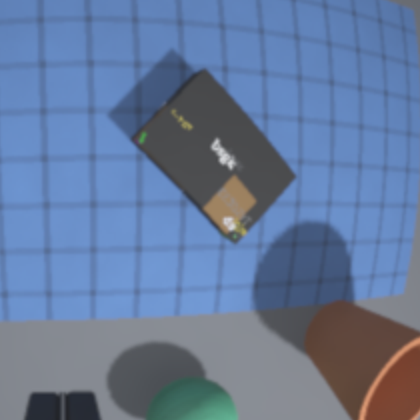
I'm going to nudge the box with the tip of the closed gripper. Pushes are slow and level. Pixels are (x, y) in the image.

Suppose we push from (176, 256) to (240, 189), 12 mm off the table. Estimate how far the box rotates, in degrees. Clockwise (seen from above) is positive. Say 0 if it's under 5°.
-36
